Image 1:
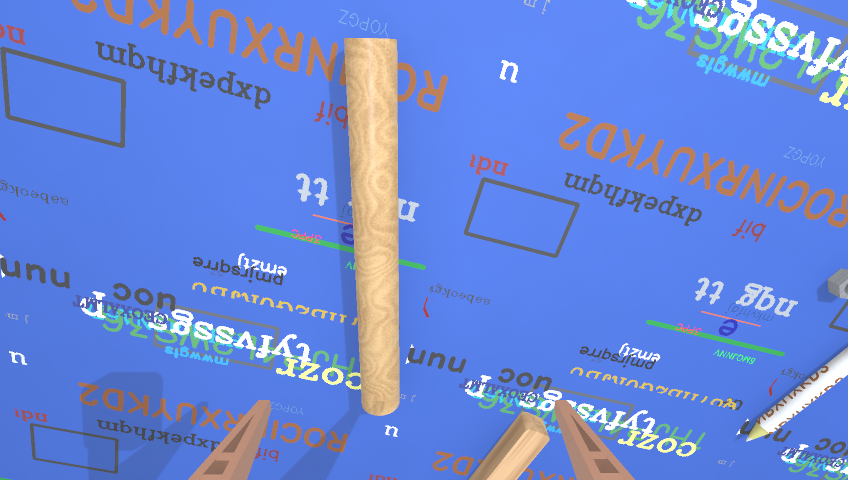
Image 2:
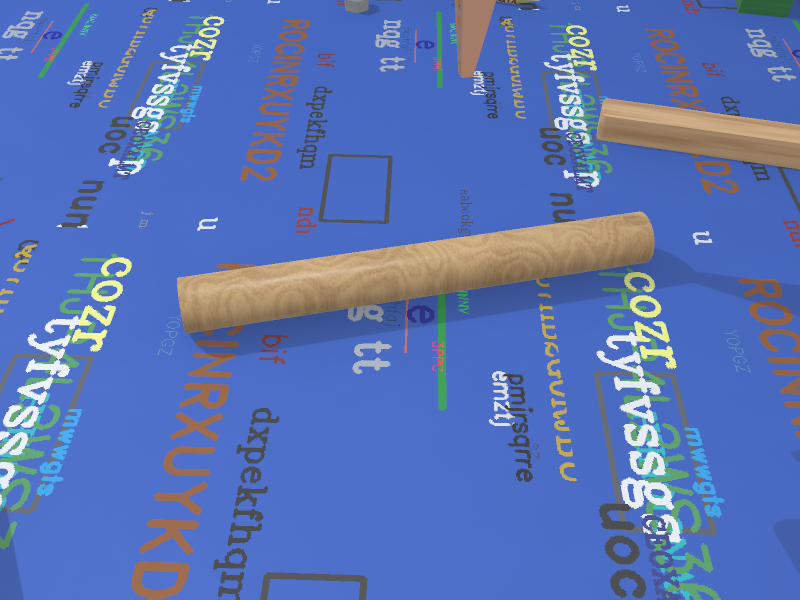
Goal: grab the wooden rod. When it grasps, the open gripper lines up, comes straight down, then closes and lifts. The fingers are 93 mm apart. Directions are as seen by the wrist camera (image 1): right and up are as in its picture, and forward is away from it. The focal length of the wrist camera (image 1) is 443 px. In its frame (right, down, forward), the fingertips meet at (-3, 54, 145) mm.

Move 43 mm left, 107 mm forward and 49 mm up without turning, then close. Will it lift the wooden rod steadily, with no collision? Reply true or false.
true

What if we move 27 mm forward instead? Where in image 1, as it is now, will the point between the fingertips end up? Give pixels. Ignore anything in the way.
(415, 380)

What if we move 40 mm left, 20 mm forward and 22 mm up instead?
(307, 325)

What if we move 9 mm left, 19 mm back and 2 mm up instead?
(381, 424)

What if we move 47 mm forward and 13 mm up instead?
(416, 335)
